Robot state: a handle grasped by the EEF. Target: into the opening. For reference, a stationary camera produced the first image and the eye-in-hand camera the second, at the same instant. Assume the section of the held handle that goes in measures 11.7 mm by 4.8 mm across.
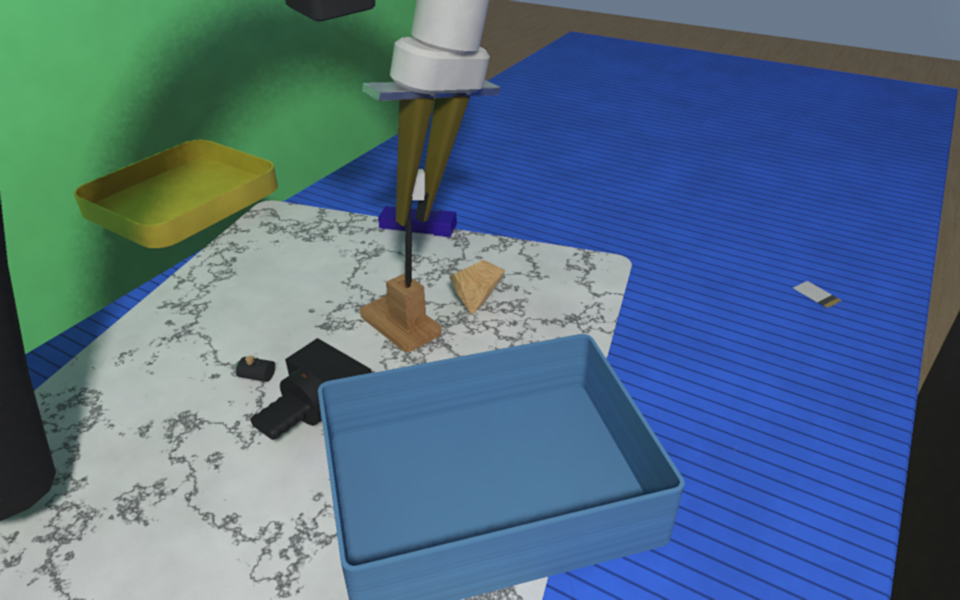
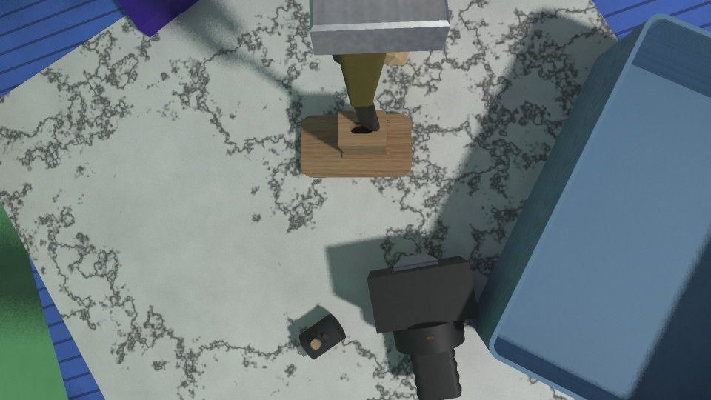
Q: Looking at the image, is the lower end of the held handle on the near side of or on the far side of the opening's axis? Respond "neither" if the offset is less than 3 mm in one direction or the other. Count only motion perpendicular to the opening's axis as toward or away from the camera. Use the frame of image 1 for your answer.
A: near side
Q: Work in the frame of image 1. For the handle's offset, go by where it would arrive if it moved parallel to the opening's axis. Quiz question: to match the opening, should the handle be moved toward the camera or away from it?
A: Away from it
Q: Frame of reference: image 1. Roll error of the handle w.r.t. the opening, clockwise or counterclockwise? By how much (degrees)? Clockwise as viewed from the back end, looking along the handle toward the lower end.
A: clockwise, 28°
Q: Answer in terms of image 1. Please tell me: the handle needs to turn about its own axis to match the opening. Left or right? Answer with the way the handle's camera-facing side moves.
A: right
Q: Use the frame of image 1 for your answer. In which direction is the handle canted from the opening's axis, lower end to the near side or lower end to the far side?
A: near side
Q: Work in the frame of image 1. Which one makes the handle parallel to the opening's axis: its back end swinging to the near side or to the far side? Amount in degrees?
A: near side, 7°
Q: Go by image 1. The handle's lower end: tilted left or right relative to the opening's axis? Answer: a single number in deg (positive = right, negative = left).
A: -5
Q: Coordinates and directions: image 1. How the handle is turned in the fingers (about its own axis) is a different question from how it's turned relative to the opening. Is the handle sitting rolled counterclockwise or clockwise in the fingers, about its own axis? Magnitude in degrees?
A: clockwise, 32°
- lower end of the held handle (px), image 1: (408, 284)
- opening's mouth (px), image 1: (404, 284)
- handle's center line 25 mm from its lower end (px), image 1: (408, 256)
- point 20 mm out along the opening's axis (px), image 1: (403, 263)
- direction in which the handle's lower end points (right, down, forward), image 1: [-0.06, 0.87, 0.48]
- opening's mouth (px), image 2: (361, 128)
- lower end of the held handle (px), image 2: (370, 127)
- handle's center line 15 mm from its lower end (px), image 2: (367, 117)
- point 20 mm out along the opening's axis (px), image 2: (358, 120)
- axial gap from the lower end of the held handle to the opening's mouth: 2.7 mm
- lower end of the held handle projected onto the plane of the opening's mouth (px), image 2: (370, 128)
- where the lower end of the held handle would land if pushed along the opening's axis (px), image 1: (408, 286)
